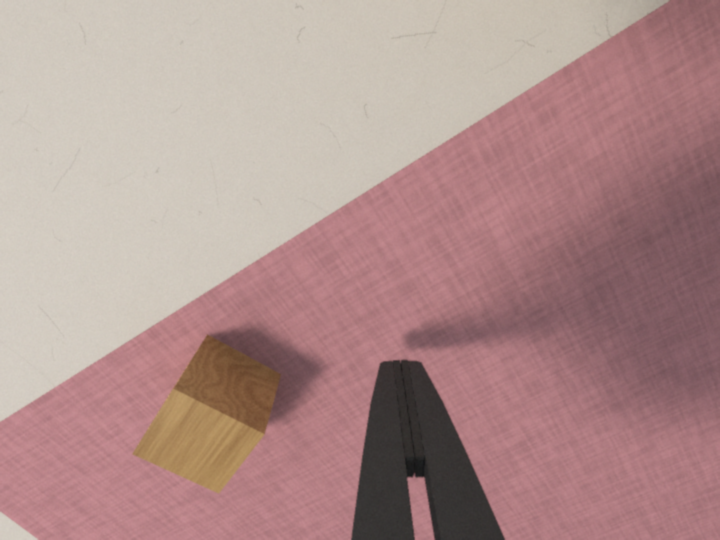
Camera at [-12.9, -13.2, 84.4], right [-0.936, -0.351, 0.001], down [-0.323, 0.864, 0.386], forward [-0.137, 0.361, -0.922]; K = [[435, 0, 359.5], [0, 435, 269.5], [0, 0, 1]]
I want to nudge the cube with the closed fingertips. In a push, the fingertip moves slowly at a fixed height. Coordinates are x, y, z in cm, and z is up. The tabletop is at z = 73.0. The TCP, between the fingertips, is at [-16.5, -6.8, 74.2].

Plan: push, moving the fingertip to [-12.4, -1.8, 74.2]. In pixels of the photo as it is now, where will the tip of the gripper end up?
[216, 453]

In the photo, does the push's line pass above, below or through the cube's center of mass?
Below it

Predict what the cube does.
It slides, and turns clockwise by about 20° (seen from above).
